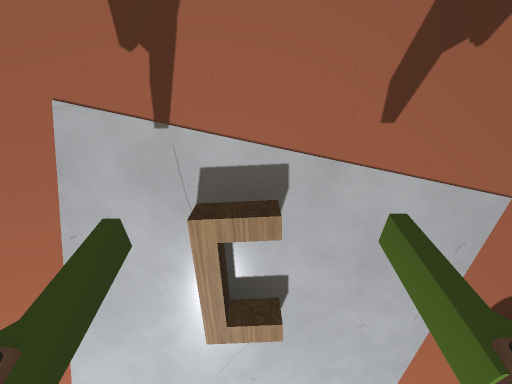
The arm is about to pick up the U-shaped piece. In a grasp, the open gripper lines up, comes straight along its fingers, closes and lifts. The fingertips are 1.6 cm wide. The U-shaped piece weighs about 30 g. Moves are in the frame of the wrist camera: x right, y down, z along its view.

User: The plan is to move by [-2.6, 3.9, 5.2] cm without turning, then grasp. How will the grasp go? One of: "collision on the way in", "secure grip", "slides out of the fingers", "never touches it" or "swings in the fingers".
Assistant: secure grip
